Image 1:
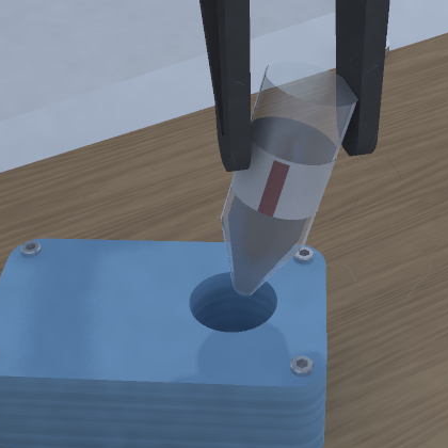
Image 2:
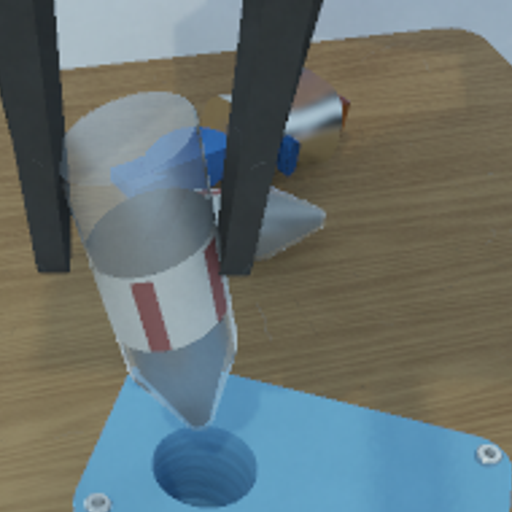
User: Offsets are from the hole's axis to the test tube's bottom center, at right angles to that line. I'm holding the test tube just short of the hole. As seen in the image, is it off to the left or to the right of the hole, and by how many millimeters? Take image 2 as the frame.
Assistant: To the left, 2.4 mm

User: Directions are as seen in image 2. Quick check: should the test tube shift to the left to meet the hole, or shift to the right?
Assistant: It should shift to the right.

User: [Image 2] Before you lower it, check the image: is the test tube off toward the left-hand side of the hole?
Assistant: Yes

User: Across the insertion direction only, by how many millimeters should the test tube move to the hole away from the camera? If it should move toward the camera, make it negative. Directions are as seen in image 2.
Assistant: -4.3 mm

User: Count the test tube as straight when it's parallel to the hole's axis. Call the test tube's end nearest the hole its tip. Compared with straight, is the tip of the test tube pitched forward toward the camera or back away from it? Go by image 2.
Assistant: The tip is pitched back away from the camera.

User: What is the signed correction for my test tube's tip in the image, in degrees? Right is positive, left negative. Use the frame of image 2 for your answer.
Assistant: -17°

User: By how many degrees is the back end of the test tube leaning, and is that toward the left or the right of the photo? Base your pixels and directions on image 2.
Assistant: 17°, toward the left.
